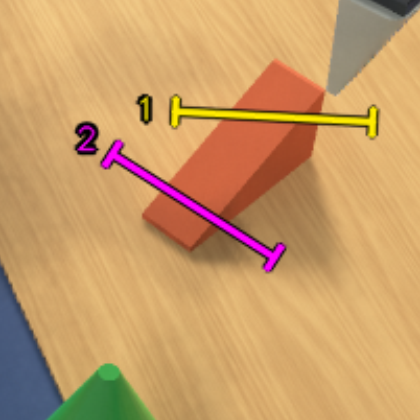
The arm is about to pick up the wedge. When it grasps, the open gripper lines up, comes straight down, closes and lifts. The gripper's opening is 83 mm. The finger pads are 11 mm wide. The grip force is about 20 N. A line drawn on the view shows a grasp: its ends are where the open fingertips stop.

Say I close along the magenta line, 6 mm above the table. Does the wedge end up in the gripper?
Yes.
